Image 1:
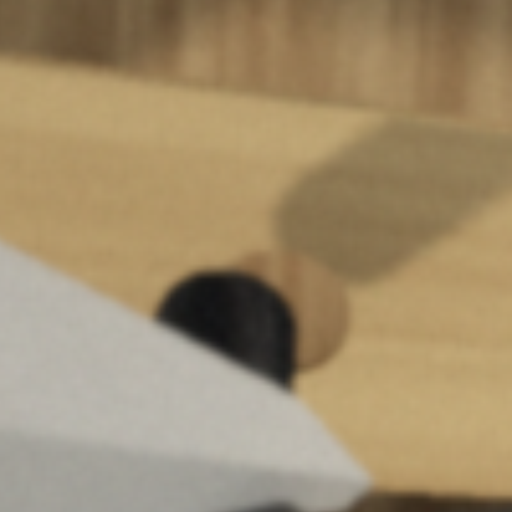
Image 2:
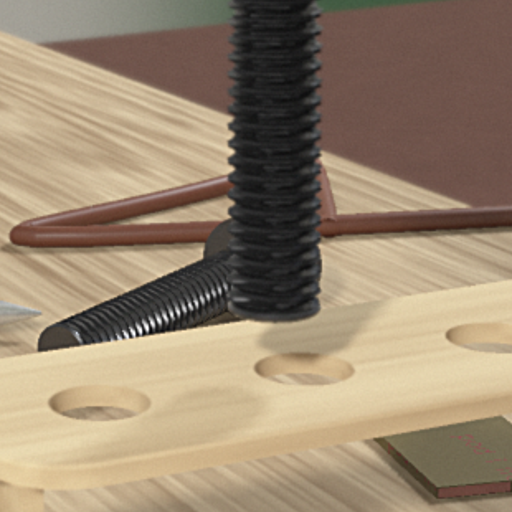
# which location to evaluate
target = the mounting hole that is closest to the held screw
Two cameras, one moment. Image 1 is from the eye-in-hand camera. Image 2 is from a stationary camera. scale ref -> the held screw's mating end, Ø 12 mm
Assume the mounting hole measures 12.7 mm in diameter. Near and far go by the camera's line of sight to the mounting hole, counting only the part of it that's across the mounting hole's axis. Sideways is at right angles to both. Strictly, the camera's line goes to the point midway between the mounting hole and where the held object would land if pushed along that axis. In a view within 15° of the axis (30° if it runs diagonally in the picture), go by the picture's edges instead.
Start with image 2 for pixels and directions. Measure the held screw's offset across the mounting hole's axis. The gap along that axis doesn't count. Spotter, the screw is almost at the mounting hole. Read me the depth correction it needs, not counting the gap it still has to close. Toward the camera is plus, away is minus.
-1.3 mm
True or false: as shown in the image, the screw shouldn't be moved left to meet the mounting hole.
True
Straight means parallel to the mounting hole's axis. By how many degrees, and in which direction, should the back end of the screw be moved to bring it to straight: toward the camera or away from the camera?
2°, toward the camera
